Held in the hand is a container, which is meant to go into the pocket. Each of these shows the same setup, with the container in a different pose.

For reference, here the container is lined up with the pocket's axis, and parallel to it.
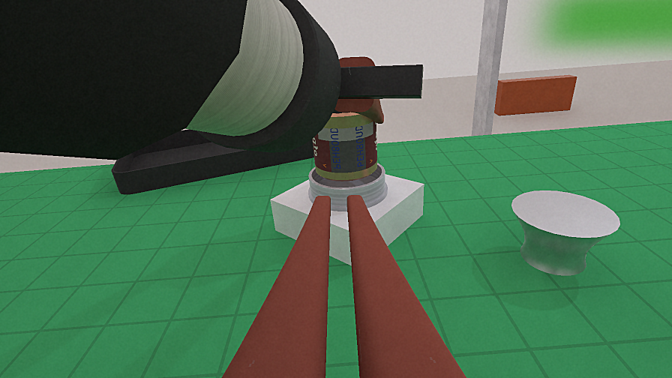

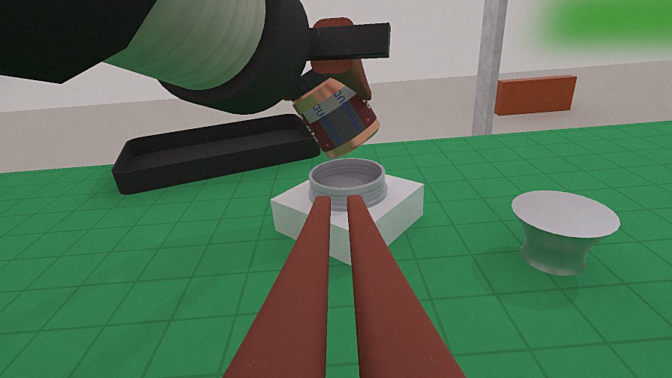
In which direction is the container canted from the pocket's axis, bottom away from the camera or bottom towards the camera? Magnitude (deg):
6° towards
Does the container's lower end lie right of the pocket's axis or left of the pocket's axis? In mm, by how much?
7.7 mm right
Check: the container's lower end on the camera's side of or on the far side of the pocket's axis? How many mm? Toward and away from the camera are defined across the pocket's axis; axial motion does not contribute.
4.8 mm to the far side

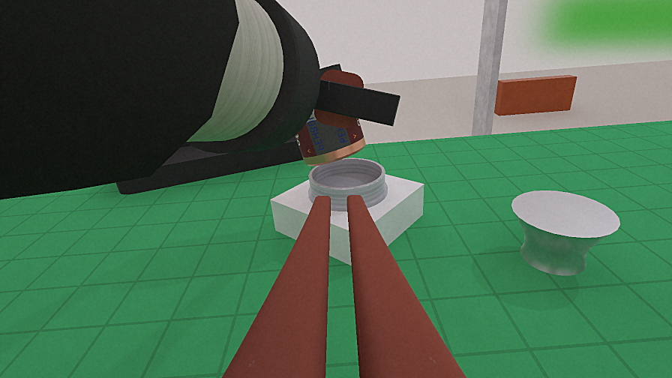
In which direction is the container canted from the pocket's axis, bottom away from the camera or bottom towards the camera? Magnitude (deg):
11° towards
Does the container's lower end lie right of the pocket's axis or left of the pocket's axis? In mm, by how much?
7.8 mm left
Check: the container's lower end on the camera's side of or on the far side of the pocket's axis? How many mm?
4.3 mm to the camera's side

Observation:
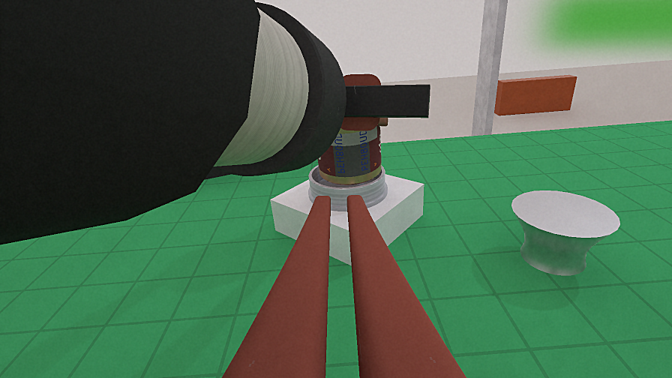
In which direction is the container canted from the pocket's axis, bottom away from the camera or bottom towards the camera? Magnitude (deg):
3° away
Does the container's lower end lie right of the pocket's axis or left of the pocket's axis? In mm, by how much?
3.2 mm right
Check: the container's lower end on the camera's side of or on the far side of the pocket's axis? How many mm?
2.3 mm to the camera's side
